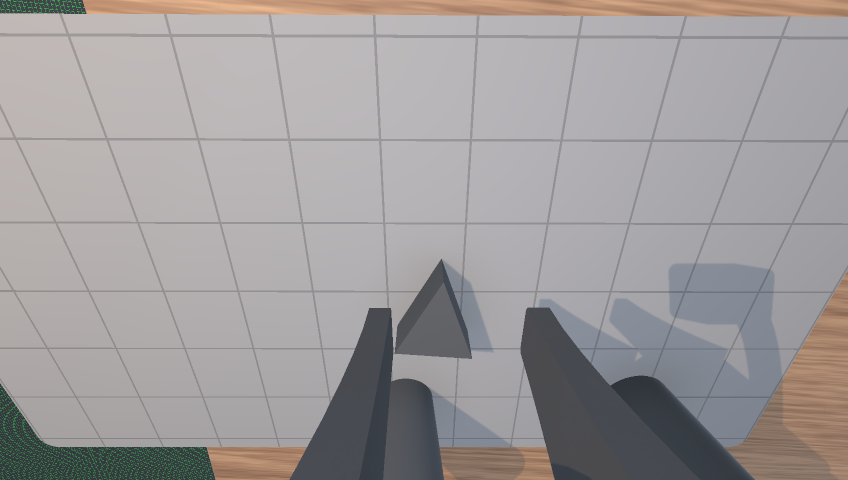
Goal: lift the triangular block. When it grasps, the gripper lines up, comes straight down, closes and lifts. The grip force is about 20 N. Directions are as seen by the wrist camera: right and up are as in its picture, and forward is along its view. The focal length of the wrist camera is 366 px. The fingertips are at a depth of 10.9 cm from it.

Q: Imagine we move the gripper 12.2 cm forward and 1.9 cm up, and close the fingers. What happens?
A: It's held firmly, and lifts cleanly.
